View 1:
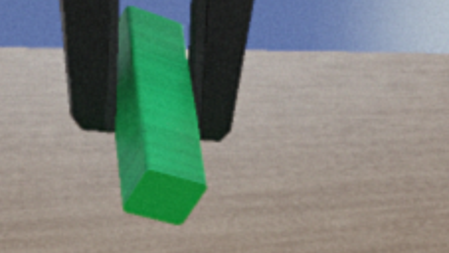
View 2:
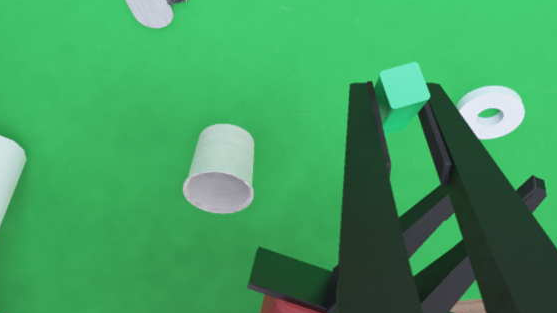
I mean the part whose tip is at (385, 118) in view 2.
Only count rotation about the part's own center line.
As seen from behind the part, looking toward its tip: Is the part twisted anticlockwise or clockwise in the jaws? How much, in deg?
Anticlockwise, 16 degrees
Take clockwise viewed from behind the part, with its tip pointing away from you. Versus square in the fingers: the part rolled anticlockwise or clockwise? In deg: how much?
Anticlockwise, 16 degrees
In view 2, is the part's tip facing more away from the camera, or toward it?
Away
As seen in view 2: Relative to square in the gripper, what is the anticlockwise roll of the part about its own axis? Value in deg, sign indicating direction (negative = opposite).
16
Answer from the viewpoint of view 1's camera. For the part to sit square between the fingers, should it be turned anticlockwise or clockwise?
Anticlockwise
